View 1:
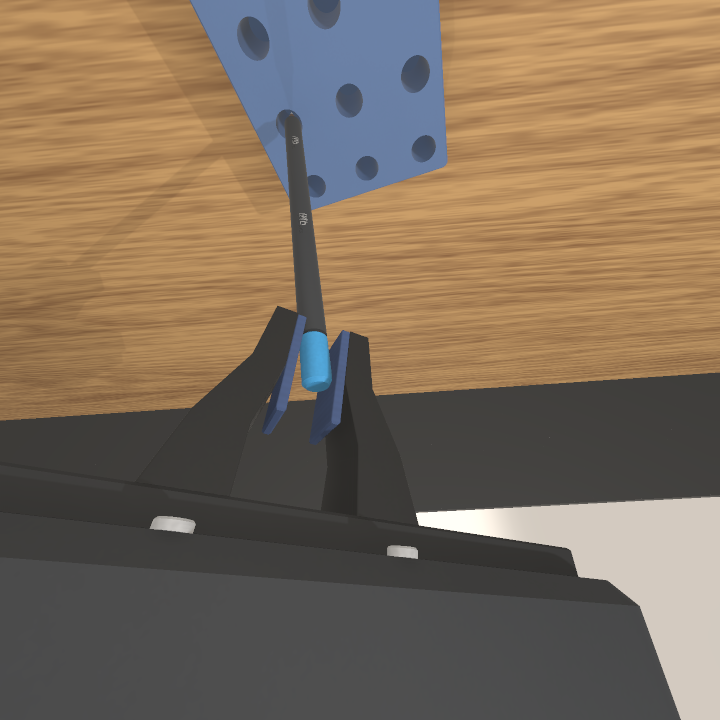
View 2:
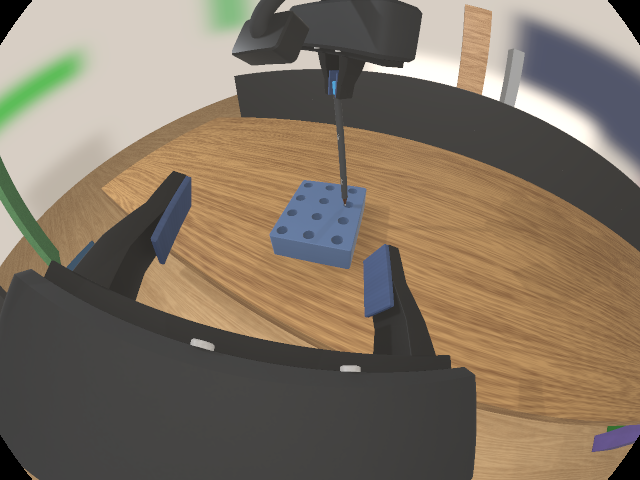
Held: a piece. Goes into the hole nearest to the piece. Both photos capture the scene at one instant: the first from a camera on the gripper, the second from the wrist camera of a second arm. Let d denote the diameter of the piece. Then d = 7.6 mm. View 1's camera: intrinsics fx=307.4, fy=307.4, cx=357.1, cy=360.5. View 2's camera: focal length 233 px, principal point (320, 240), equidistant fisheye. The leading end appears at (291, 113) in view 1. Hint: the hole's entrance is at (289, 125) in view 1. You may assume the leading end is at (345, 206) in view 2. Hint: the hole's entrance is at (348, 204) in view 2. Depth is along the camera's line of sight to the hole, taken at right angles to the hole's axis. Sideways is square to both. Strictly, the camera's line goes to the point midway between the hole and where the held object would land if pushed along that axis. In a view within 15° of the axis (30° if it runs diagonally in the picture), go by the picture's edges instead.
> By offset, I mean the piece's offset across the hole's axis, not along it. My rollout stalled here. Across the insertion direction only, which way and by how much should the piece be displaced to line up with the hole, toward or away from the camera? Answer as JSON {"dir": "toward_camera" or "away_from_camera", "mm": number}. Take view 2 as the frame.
{"dir": "away_from_camera", "mm": 3.5}
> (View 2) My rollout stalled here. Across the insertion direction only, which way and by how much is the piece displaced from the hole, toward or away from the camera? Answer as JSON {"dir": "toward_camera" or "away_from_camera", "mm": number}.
{"dir": "toward_camera", "mm": 3.5}
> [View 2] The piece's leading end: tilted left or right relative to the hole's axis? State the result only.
Right
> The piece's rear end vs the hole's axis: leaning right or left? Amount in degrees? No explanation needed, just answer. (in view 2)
5° left
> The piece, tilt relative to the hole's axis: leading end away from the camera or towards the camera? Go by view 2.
Towards
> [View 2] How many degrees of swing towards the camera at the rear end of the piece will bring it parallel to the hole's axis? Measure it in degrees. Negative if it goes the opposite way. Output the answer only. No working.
5
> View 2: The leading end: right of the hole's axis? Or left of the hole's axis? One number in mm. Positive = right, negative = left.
-4.0
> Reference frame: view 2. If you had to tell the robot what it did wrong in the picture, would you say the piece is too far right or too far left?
I'd say it's too far left.
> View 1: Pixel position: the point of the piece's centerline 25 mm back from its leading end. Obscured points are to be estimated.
(293, 138)
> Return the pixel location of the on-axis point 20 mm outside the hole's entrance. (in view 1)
(285, 143)
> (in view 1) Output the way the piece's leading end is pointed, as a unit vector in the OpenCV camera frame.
[-0.15, -0.85, 0.50]
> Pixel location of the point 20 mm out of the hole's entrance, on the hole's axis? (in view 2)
(349, 191)
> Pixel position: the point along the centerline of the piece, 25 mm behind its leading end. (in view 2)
(344, 188)
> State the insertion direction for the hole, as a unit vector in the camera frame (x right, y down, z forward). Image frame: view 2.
[0.04, 0.69, 0.72]
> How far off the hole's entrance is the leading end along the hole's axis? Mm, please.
0.2 mm
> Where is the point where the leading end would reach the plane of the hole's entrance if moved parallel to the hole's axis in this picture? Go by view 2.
(345, 206)
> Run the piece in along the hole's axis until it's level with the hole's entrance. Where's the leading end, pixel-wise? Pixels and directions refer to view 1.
(291, 113)
